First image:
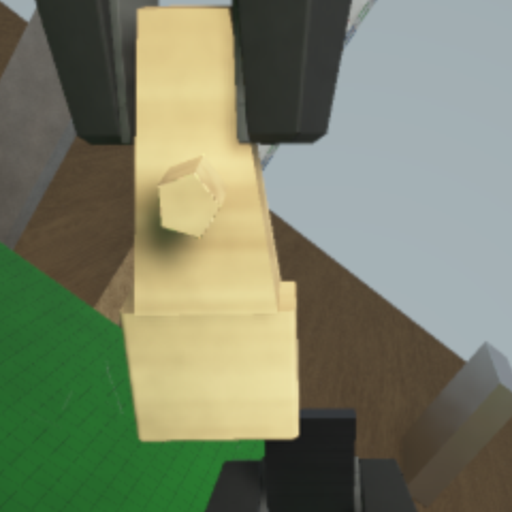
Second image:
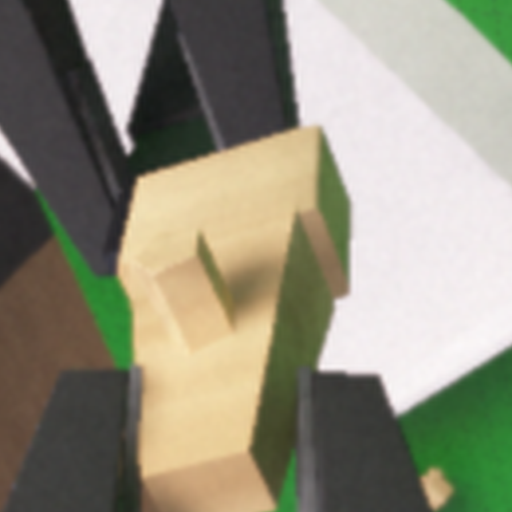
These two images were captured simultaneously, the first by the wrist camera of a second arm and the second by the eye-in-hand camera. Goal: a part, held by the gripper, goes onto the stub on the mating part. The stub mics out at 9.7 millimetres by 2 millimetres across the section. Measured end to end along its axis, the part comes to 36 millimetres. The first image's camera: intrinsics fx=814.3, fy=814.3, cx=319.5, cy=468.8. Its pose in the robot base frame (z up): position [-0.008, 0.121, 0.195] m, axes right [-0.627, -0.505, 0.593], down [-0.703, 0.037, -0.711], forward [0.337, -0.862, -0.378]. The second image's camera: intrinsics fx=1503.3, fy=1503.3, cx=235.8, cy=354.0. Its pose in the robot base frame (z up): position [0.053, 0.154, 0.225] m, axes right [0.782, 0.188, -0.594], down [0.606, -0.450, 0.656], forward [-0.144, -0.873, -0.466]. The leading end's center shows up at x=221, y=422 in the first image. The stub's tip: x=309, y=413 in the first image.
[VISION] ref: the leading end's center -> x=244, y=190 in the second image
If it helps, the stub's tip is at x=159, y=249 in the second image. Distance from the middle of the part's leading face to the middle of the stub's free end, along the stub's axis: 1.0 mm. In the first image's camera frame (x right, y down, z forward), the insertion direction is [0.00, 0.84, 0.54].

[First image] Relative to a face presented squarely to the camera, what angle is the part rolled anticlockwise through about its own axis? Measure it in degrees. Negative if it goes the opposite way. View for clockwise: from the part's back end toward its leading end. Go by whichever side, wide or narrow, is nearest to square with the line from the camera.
-7.2
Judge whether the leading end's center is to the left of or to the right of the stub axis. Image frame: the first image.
left
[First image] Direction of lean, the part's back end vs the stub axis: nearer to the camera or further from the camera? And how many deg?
further, 0.3 deg
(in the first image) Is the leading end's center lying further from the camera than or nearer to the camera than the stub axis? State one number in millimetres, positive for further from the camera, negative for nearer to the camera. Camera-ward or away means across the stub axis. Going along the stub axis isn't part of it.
-2.9
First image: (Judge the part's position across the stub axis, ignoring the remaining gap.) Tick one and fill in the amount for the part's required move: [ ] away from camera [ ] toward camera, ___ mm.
Away from camera, 2.9 mm
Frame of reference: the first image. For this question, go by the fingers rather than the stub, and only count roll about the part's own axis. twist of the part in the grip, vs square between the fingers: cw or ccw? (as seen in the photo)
ccw
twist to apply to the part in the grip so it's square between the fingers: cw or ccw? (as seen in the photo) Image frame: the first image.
cw
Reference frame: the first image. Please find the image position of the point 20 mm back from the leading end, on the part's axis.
x=204, y=221
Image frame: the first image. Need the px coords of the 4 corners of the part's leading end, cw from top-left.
x=150, y=405, x=298, y=403, x=298, y=440, x=137, y=443
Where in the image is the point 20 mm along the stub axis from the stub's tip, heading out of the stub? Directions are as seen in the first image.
x=307, y=221
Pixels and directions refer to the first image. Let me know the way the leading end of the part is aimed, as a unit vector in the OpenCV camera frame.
[0.01, 0.85, 0.53]
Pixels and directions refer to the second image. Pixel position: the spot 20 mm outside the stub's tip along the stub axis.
x=128, y=396
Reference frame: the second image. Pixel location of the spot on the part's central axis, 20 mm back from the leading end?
x=227, y=336
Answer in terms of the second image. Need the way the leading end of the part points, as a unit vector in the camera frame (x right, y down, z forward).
[0.06, -0.59, 0.81]
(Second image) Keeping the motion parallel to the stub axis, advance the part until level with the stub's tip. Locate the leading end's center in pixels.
x=245, y=184
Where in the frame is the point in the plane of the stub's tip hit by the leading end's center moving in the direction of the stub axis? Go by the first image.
x=222, y=430
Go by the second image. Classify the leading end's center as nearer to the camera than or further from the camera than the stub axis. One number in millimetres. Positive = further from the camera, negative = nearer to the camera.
-7.4
